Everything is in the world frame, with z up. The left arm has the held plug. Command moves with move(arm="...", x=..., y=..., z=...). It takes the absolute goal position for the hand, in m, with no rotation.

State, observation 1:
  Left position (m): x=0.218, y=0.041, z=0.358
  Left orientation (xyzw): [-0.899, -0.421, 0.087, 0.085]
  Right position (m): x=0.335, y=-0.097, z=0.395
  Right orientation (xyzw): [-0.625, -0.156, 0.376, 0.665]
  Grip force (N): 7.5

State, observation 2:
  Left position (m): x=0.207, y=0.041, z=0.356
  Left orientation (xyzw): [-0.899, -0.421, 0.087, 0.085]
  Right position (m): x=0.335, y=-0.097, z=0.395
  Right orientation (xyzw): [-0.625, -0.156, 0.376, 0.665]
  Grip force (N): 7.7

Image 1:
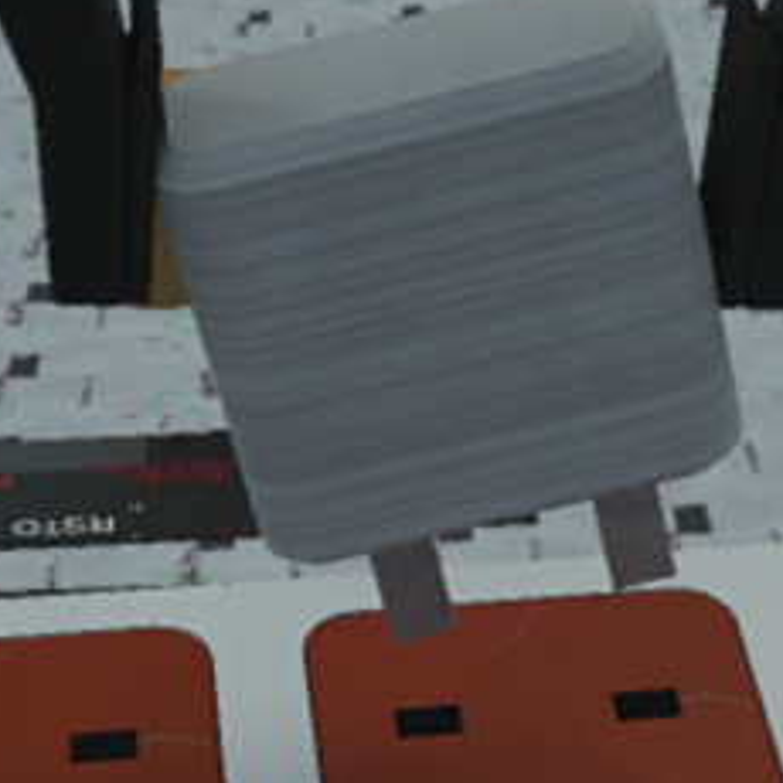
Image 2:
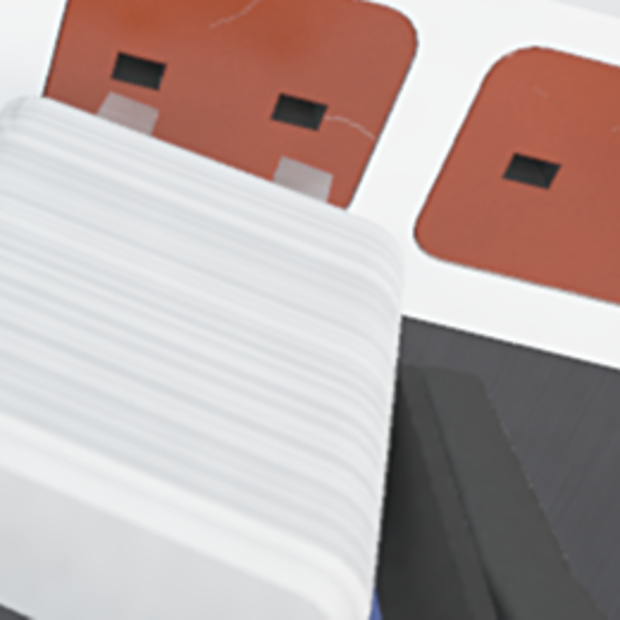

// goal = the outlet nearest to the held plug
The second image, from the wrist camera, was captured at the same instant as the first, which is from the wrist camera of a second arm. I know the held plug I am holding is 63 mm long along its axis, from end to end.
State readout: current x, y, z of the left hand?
x=0.207, y=0.041, z=0.356
